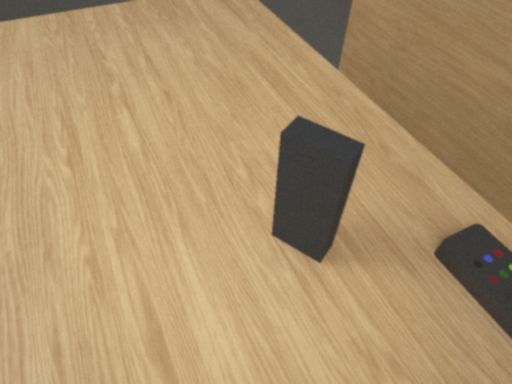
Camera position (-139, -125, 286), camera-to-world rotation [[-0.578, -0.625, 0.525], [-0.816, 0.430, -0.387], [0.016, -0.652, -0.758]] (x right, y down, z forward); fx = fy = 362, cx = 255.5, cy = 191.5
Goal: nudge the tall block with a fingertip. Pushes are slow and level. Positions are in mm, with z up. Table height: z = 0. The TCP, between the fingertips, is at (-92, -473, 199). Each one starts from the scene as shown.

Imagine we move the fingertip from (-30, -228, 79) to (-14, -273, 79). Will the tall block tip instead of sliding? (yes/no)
yes

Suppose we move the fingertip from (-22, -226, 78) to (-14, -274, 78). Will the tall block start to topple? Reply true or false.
true
